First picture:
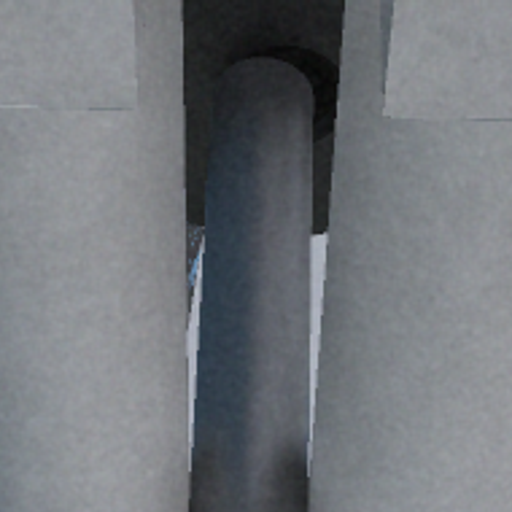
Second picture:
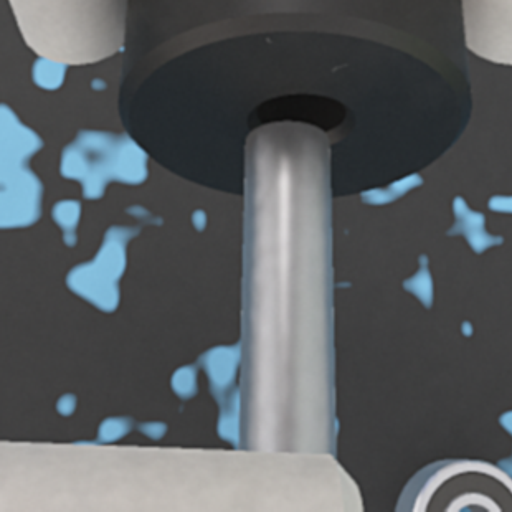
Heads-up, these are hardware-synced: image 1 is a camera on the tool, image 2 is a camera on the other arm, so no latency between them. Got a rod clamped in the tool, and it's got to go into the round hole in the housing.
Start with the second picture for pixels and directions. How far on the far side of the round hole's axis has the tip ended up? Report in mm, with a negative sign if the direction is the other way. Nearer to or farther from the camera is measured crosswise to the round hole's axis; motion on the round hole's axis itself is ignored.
+1.4

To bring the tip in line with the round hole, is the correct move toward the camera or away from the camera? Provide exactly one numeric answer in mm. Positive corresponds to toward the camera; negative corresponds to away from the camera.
+1.4

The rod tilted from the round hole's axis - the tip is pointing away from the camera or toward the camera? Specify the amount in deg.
0°

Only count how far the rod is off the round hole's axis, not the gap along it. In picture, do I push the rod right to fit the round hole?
Yes

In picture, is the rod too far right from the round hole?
No
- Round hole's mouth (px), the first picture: (283, 98)
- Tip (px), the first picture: (262, 99)
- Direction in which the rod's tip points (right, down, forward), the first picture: [0.03, -0.85, 0.52]
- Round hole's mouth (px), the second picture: (301, 122)
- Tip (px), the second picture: (287, 142)
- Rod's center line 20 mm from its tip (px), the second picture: (287, 371)
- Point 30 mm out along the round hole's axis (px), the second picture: (303, 486)
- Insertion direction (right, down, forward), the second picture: [0.00, -0.85, 0.53]
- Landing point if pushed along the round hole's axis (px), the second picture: (287, 130)
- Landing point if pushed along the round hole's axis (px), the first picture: (262, 87)
